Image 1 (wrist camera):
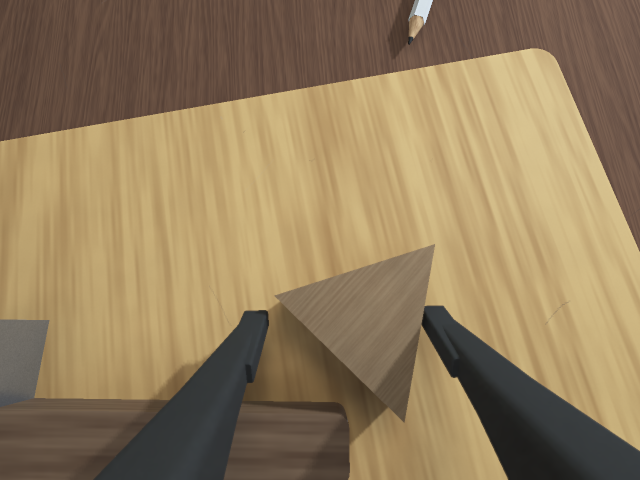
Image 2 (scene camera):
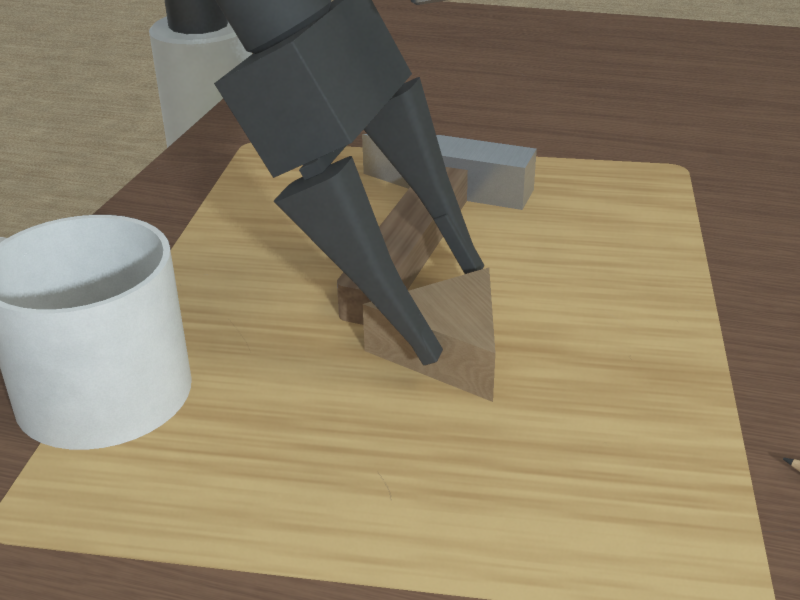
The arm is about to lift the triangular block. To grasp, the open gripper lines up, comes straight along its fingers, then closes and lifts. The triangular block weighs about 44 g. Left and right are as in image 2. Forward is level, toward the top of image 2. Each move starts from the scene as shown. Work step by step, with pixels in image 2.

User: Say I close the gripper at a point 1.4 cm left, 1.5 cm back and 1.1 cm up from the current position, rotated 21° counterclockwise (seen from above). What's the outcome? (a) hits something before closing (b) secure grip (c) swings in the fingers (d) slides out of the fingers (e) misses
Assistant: Open fingertips: (425, 275) and (436, 354)
Their height above the table: 2.9 cm
Way in: clear.
The fingers overlap it by 0.2 cm from their tips.
They meet a corner or a slope.
That's too steep for friction to hold.
Answer: d

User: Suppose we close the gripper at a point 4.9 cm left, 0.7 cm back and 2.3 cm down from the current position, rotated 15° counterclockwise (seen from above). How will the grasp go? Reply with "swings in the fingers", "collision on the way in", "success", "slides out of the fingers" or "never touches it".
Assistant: Open fingertips: (356, 399) and (368, 318)
Their height above the table: -0.4 cm
Way in: a finger hits the hammer at (339, 277).
Answer: collision on the way in
